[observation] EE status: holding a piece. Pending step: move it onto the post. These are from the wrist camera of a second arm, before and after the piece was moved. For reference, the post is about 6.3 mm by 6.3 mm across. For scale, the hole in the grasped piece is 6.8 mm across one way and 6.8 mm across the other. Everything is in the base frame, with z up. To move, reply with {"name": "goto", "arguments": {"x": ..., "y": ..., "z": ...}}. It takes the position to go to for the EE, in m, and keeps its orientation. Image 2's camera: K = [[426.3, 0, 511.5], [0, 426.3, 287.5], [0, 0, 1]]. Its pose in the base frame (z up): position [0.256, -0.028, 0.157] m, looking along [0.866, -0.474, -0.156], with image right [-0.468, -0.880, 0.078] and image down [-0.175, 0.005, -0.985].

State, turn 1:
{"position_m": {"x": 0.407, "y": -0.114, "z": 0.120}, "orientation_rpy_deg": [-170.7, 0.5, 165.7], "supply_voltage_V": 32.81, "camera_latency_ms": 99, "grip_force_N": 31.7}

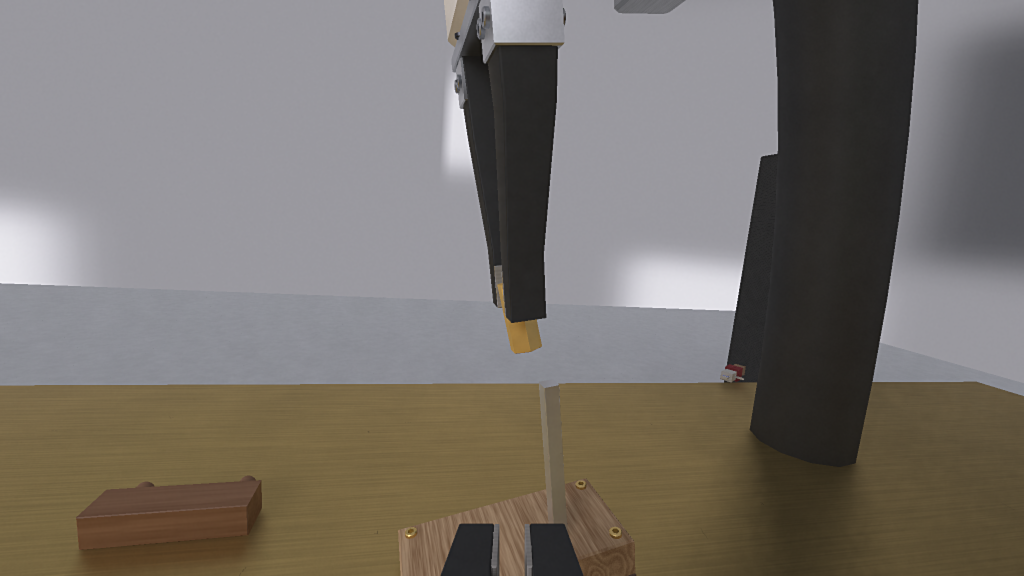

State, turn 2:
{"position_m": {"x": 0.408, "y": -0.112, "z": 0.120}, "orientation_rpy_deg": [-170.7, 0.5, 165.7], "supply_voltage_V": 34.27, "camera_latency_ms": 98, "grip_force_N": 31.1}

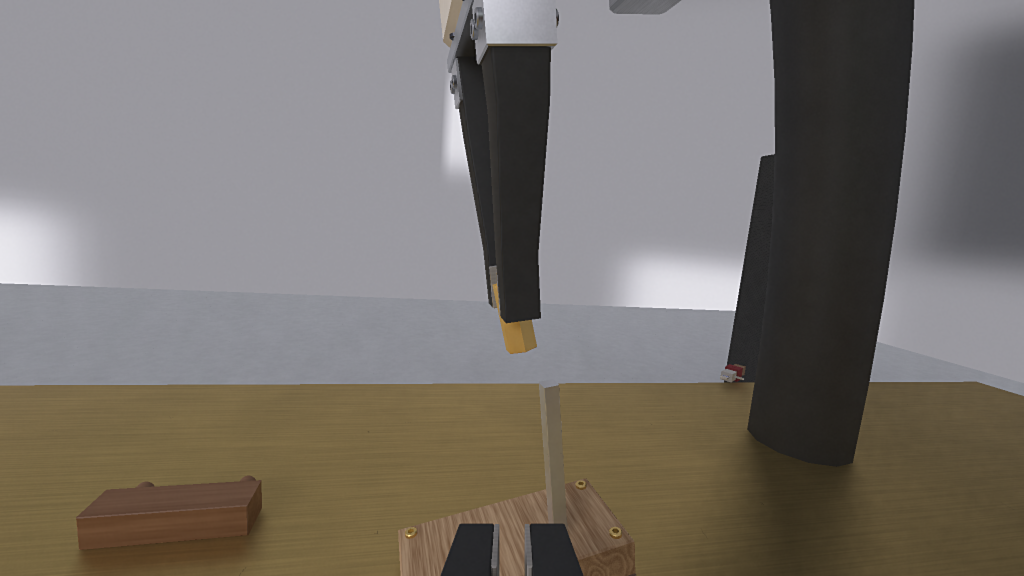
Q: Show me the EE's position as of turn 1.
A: {"x": 0.407, "y": -0.114, "z": 0.120}
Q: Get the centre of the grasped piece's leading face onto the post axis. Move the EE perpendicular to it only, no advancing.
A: {"name": "goto", "arguments": {"x": 0.392, "y": -0.114, "z": 0.121}}
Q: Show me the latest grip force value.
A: 31.1 N
